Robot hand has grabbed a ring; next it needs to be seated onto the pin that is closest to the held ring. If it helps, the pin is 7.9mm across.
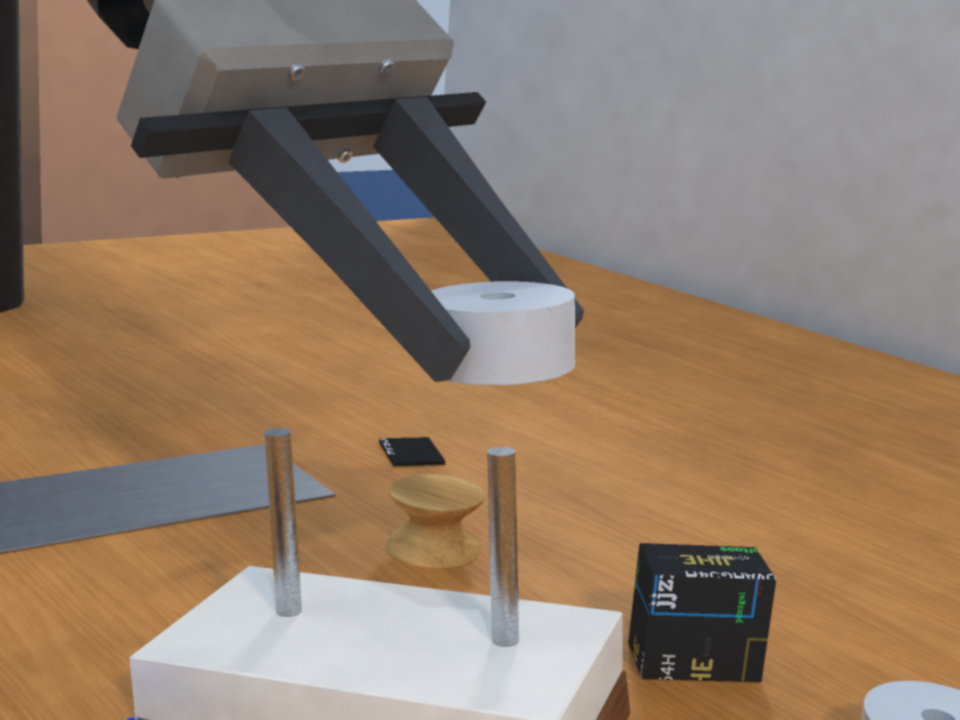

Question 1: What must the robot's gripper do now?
It's lined up and straight, so push it straight on.
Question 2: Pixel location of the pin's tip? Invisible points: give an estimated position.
(501,451)
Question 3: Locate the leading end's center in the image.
(499,365)
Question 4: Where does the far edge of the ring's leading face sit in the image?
(498,348)
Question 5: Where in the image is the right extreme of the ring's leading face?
(575,364)
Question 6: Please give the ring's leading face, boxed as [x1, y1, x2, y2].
[423, 348, 574, 385]
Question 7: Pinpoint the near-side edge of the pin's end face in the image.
(501,455)
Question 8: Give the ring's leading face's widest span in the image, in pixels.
151
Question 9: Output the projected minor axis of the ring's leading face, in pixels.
38
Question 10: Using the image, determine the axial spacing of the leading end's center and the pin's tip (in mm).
24
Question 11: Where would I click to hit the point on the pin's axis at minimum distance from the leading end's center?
(499,365)
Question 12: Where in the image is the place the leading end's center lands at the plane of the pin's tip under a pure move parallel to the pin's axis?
(501,451)
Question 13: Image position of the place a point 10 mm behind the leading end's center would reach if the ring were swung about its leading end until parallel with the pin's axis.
(498,330)
